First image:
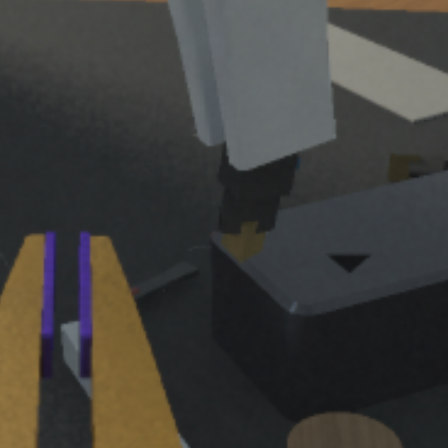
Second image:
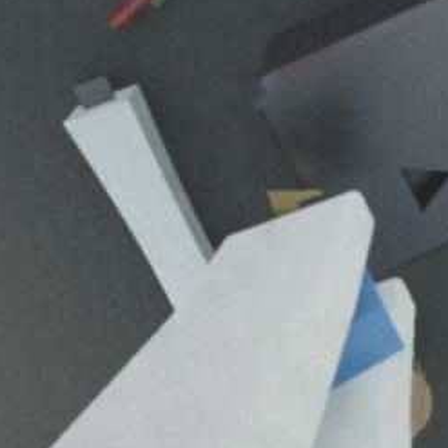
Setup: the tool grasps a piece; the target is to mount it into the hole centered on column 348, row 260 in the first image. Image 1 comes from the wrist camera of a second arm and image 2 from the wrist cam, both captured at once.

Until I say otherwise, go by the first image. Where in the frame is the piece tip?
(241, 252)

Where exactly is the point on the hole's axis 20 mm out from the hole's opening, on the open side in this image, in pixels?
(352, 179)

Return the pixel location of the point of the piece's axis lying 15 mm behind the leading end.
(252, 191)

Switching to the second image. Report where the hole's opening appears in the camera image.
(425, 184)

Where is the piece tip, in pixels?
(293, 204)

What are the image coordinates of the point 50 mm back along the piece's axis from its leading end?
(346, 346)

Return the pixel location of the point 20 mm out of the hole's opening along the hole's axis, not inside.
(437, 232)

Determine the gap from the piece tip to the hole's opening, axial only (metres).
0.0036 m

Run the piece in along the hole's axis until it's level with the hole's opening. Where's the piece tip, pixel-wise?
(293, 196)

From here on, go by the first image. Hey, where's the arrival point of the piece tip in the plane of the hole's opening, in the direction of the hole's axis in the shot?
(241, 266)

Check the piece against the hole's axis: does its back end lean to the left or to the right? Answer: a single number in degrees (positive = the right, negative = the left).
9

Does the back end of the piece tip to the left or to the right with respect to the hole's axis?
right

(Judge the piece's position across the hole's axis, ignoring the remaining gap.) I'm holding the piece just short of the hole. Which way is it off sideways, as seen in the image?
Left.

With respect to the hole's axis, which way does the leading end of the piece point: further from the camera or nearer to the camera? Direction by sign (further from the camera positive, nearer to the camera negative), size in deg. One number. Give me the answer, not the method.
-3

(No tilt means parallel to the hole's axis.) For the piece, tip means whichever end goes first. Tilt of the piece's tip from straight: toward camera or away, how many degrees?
Toward, 3°

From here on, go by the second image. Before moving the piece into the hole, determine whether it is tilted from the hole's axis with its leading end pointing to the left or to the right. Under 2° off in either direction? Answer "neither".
left

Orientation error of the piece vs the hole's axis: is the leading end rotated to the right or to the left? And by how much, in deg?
left, 10°
